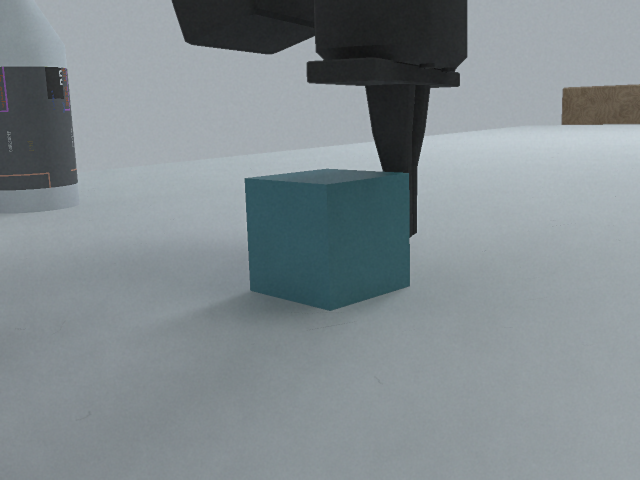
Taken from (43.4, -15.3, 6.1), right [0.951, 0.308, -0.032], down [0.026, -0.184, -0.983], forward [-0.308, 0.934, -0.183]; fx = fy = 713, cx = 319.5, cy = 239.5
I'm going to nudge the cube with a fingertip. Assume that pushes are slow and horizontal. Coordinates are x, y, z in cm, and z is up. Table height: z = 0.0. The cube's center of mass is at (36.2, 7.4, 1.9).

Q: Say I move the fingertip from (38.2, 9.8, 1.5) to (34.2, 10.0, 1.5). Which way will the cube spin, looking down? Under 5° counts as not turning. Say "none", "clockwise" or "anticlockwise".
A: anticlockwise
